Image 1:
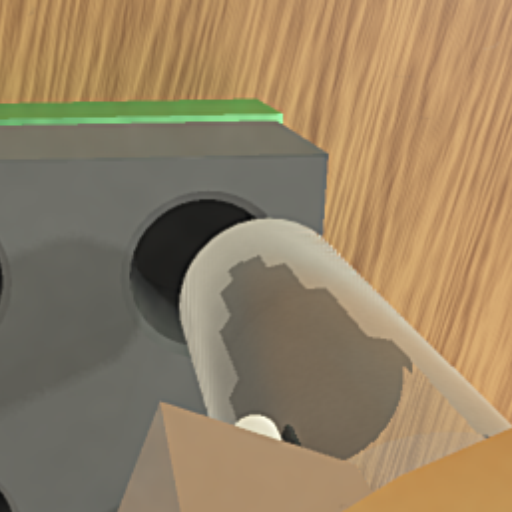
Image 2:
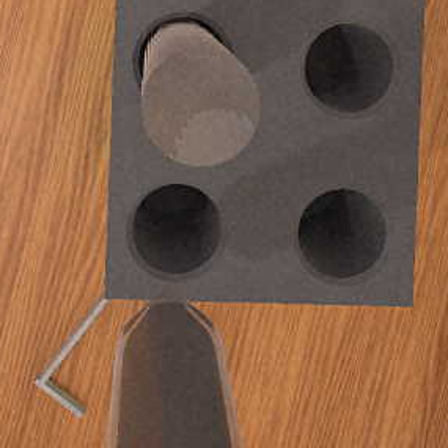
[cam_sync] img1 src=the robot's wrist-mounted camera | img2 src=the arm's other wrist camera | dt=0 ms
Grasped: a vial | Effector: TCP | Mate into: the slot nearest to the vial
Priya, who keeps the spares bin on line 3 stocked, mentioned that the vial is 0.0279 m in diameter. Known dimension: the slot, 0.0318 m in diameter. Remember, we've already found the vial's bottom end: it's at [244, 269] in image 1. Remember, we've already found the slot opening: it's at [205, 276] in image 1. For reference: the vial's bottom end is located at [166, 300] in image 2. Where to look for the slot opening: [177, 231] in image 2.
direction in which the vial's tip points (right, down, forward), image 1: [0.00, -0.40, 0.92]
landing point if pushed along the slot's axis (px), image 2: [164, 253]
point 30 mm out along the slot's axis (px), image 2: [182, 276]
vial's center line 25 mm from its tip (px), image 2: [169, 356]

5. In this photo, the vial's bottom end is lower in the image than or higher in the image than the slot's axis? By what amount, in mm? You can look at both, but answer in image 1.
8.0 mm higher

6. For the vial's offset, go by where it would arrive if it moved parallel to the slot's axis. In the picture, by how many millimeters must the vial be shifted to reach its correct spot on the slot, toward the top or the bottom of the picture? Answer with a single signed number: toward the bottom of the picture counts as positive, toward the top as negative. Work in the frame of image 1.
+8.0 mm
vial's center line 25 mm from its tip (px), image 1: [264, 303]
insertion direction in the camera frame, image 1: [0.00, -0.40, 0.92]
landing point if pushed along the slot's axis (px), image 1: [226, 239]
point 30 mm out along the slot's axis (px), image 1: [220, 313]
